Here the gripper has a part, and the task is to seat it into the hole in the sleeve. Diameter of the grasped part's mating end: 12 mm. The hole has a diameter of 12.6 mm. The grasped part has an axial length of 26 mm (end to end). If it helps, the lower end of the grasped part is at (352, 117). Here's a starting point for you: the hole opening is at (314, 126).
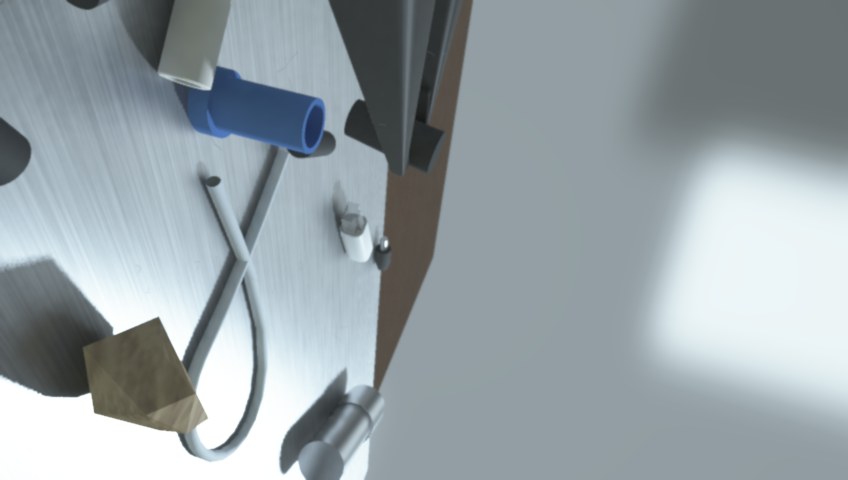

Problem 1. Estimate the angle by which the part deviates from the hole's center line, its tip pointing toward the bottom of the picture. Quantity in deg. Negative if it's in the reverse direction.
-9
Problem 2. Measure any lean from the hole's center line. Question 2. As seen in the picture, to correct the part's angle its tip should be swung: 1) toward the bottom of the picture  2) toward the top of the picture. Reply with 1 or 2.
1
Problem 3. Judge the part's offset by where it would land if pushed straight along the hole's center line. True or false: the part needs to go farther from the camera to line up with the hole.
False
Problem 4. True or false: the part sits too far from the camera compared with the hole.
True
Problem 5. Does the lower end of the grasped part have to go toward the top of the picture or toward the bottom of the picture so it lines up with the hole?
Down
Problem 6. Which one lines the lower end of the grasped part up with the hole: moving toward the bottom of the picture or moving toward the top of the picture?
Down
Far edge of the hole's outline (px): (322, 127)
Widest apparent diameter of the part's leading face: 39 px
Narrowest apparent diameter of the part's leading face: 11 px
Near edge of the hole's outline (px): (305, 124)
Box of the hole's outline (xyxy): [304, 103, 323, 148]
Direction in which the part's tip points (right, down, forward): [-0.91, -0.40, 0.08]
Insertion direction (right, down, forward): [-0.95, -0.26, 0.14]
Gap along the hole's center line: 9.1 mm
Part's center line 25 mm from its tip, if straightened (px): (437, 138)
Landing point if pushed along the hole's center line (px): (322, 109)
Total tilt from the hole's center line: 9 degrees
